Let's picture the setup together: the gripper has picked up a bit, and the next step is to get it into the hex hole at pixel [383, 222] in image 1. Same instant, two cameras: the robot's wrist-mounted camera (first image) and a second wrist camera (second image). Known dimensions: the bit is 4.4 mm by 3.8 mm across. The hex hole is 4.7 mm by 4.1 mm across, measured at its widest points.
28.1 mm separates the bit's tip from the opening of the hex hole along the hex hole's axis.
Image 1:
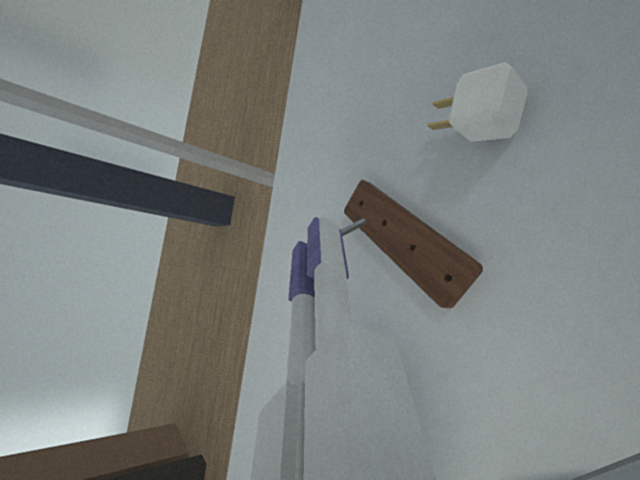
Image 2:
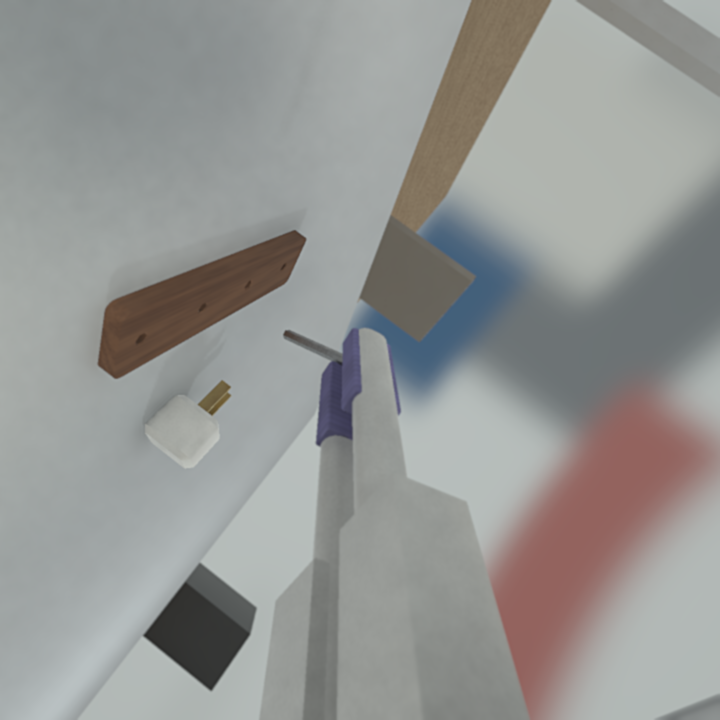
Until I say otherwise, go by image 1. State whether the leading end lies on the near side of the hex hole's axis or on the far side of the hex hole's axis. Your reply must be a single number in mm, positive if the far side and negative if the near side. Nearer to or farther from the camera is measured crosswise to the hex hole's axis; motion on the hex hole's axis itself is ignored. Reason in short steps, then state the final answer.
Image 1: leading end at (363, 221), hex hole at (383, 222)
Image 2: leading end at (286, 334), hex hole at (248, 285)
Let g be the gap along the axis, d the offset away from image 1's camera, and s the offset downward in image 1
s ≈ 2.8 mm
In image 1 it looks 11.1 mm out along the axis: 0.67 g + 0.74 d - 0.01 s = 11.1
In image 2 it looks 23.4 mm out along the axis: 0.94 g + 0.2 d - 0.29 s = 23.4
Solving: g = 27.9 mm, d = -10.3 mm
Answer: -10.3
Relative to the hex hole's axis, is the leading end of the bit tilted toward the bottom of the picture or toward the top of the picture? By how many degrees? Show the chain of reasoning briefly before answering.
Leading end at (363, 221)
10 mm back along its center line: (352, 227)
If it were straight, that would be at (351, 217)
The difference has a component of 9.0 px toward the bottom of the picture
At about 1.77 px/mm, that's 9.0 / 1.77 = 5.1 mm
Its rear end leans asin(5.1 / 10) = 31° that way, so its leading end points toward the top of the picture
Answer: 31 degrees up
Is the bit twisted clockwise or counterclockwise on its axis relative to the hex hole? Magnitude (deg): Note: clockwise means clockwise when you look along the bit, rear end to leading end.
Unclear from this view: probably between 37 degrees clockwise and 1 degree clockwise. I'd look again from closer, or from another side.
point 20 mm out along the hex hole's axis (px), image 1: (363, 216)
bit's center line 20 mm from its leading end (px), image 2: (321, 350)
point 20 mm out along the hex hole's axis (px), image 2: (284, 312)
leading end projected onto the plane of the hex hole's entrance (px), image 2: (232, 294)
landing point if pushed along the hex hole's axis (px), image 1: (393, 230)
